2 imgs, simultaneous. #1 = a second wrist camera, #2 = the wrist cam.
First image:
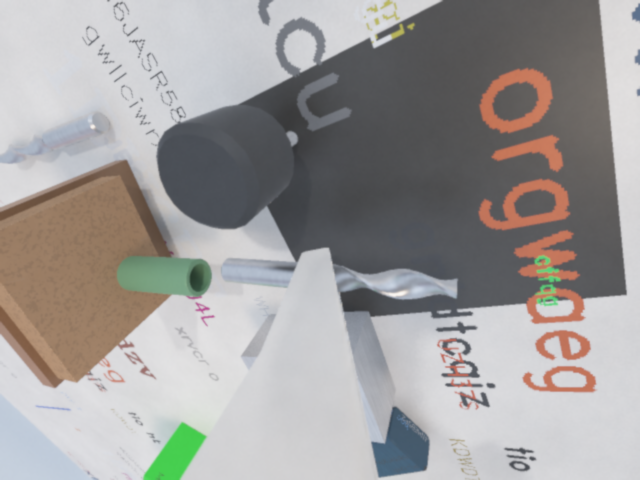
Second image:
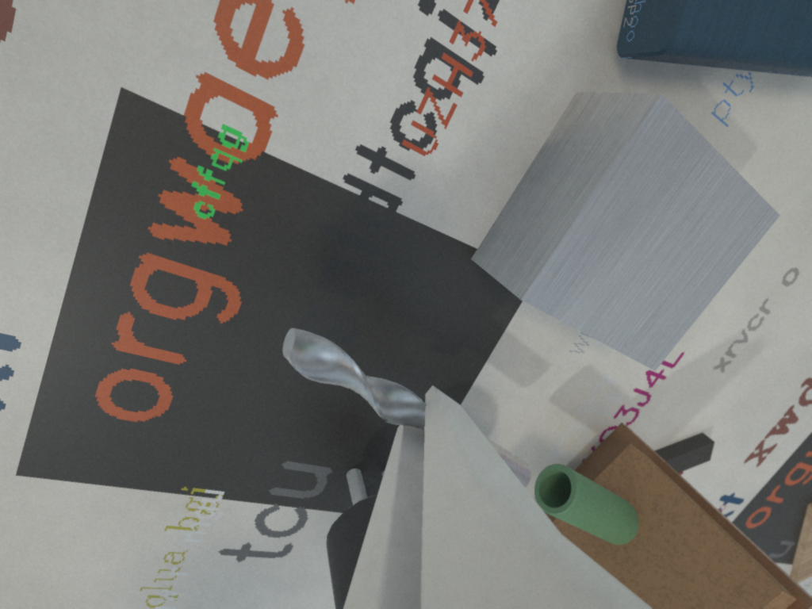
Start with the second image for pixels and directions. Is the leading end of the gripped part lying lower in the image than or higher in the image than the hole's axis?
Lower
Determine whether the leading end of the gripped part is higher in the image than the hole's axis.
No
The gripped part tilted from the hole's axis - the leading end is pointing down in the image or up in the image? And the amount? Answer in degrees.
2° down
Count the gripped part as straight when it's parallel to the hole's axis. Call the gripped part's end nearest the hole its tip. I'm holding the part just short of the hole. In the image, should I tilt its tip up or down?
Up
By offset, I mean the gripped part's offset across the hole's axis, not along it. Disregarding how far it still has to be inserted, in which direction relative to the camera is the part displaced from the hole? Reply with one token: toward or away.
away
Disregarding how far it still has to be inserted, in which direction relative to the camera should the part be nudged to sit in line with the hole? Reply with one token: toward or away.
toward
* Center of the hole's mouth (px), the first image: (199, 277)
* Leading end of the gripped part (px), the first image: (227, 269)
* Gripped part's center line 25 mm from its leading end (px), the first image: (287, 274)
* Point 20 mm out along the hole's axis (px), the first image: (243, 280)
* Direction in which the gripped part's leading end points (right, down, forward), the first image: [-0.93, -0.04, 0.36]
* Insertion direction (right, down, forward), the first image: [-0.92, -0.01, 0.39]
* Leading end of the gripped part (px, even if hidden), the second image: (519, 476)
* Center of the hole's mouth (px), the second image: (554, 488)
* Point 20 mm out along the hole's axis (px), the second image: (512, 466)
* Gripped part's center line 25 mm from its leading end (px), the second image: (462, 443)
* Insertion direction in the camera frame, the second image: [0.73, 0.49, 0.48]
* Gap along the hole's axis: 12 mm
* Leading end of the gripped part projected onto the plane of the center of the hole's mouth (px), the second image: (544, 489)
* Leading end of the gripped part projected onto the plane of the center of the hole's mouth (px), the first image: (200, 268)
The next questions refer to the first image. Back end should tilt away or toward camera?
toward
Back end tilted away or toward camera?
away
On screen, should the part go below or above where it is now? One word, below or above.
below
